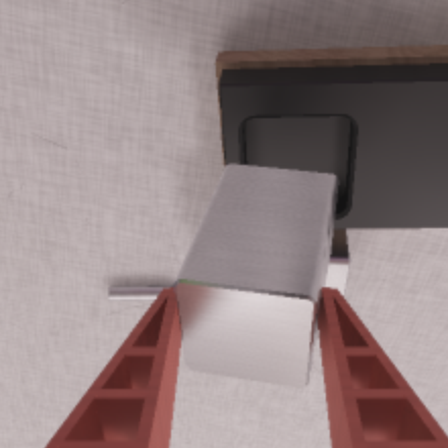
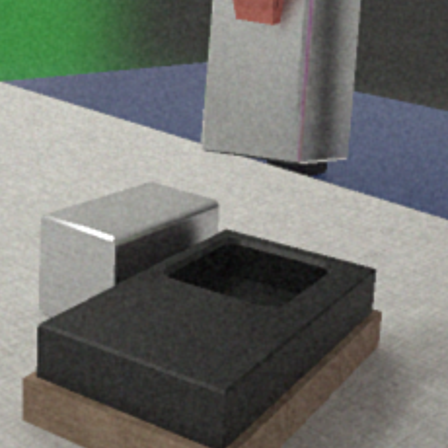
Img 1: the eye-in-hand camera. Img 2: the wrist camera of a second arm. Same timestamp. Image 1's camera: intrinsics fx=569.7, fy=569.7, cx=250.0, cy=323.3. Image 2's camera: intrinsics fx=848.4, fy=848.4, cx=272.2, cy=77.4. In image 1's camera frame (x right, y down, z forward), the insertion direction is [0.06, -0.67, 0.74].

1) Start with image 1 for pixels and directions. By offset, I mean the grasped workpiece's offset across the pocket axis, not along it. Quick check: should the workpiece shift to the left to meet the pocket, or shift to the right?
It should shift to the right.

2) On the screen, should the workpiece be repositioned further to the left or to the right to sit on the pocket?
It should be repositioned further to the right.

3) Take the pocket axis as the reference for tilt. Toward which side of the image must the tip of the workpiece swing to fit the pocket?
Left

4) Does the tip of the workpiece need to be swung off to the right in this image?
No.

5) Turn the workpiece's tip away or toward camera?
away

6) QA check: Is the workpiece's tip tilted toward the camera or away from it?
The tip is tilted 4° toward the camera.

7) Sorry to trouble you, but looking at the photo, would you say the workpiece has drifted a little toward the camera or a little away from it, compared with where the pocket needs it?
toward

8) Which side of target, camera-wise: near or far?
Near.

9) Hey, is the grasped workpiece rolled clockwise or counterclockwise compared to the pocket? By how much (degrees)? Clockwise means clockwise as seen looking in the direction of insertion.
2 degrees clockwise
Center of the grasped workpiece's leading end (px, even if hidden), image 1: [279, 215]
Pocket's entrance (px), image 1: [297, 171]
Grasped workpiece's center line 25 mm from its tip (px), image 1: [266, 261]
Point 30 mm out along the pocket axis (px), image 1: [297, 209]
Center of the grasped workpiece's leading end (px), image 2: [275, 155]
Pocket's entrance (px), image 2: [249, 269]
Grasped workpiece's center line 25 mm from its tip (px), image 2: [281, 81]
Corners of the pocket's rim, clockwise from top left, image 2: [162, 273], [229, 237], [332, 265], [274, 307]
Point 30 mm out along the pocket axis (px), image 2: [255, 184]
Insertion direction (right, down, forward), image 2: [-0.07, 0.98, 0.17]
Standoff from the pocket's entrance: 39.5 mm
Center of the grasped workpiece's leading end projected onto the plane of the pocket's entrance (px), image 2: [267, 265]
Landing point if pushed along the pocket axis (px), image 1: [281, 163]

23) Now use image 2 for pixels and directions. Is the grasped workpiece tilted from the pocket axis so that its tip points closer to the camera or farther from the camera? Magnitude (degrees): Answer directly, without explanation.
9 degrees closer

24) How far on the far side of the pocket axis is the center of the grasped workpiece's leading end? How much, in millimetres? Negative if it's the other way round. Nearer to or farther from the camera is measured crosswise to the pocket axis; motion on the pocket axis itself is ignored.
4.0

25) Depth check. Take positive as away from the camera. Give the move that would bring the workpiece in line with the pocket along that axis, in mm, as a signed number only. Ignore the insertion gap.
-4.0

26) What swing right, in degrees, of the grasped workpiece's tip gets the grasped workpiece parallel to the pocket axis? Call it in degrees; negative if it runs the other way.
1

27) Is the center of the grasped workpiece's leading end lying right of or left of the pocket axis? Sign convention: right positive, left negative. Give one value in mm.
5.9

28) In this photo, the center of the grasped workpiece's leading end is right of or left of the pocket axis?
Right
